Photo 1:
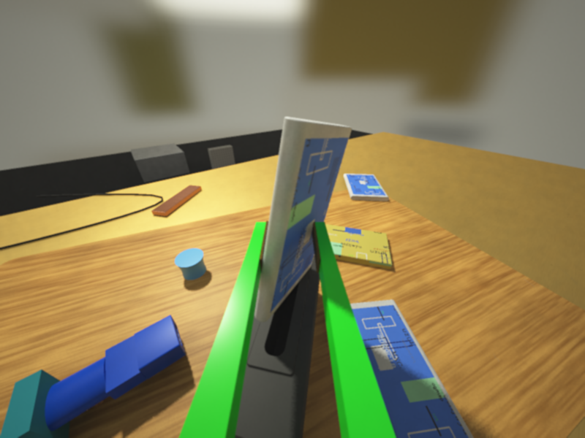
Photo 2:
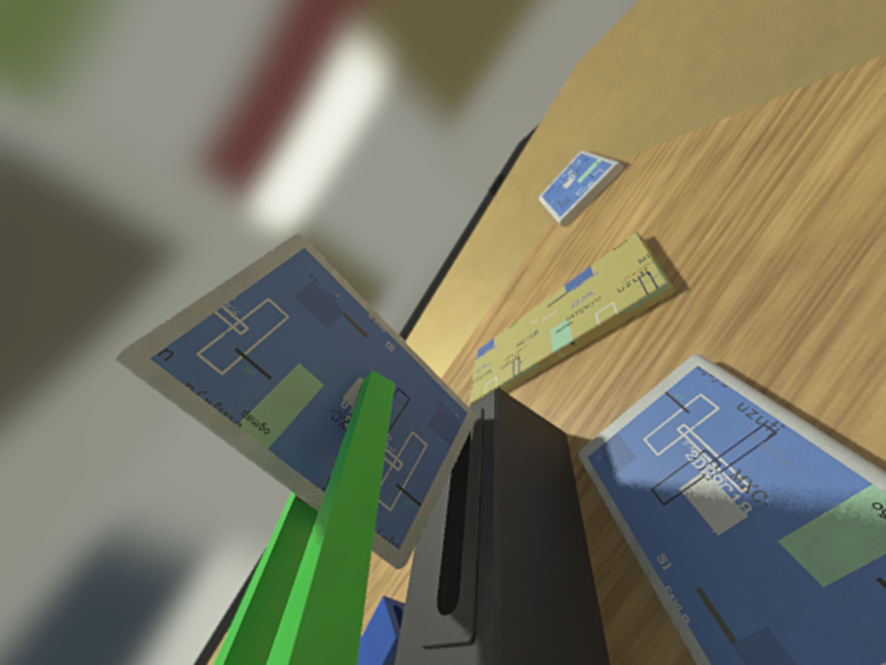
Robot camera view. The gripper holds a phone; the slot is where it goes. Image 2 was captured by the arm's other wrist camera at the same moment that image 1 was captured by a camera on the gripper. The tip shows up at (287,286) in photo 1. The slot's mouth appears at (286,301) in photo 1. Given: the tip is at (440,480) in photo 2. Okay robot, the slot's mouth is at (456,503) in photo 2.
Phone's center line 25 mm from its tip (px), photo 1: (295,255)
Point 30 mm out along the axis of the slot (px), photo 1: (285,268)
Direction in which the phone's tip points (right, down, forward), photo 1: [-0.18, 0.87, 0.46]
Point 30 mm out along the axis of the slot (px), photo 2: (387,469)
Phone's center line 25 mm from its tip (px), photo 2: (393,437)
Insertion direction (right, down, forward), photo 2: [0.78, 0.54, 0.30]
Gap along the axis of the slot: 8.2 mm
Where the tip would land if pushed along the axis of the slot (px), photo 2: (457,489)
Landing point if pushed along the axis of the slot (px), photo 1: (287,294)

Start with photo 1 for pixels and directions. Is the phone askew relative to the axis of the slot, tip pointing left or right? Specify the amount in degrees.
11 degrees left

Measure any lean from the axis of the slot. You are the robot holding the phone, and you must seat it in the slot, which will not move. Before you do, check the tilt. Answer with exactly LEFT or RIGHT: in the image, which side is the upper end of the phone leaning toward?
RIGHT

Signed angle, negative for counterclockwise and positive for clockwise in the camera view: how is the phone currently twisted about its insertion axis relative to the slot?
19°

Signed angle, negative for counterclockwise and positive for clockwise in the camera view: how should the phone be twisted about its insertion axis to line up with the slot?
-19°

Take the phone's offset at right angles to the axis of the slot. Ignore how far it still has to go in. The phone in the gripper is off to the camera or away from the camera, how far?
Away from the camera, 5.4 mm.

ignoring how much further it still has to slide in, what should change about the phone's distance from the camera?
make it closer

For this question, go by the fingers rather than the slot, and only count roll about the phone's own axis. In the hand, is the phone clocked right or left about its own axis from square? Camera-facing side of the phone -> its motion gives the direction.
Left

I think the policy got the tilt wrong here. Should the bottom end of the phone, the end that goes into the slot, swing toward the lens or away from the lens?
away
